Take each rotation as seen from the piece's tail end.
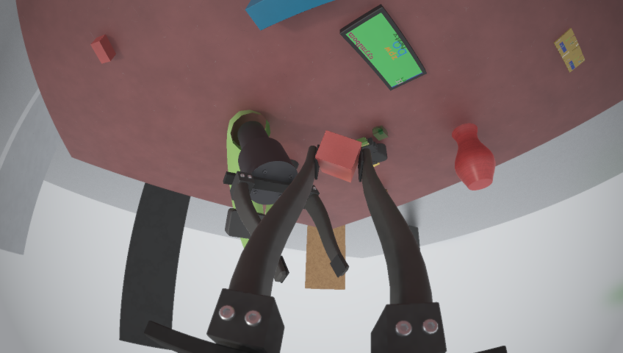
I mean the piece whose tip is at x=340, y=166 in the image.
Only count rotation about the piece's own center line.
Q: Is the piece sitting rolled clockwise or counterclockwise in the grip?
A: clockwise
